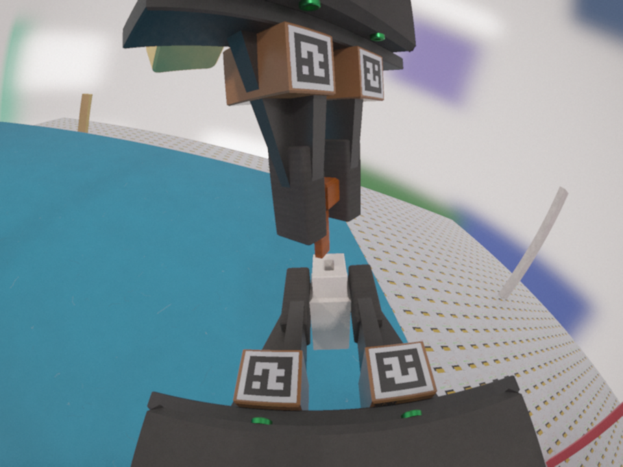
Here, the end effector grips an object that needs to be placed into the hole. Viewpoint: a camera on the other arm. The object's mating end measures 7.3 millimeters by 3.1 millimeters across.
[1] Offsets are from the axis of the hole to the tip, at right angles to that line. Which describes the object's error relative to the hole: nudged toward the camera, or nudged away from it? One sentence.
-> It's nudged toward the camera.

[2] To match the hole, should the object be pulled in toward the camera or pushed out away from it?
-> Pushed out

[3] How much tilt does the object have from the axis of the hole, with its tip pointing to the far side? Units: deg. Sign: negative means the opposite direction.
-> 0.2

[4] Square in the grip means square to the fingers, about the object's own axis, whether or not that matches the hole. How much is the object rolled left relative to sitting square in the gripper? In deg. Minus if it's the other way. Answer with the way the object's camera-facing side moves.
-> -14.2

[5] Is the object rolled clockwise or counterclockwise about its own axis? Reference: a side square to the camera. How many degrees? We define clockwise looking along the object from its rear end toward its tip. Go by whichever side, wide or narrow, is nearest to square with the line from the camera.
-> 24.9 deg clockwise

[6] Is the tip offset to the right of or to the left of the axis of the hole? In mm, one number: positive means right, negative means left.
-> -2

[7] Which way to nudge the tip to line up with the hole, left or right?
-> Right

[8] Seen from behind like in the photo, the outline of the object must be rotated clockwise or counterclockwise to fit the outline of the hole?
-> counterclockwise
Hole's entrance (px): (329, 264)
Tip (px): (322, 253)
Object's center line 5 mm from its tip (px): (322, 241)
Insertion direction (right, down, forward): [0.06, 0.90, 0.42]
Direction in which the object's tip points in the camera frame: [0.06, 0.90, 0.43]
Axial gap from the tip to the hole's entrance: 6 mm
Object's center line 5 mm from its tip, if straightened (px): (321, 241)
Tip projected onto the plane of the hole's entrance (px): (323, 267)
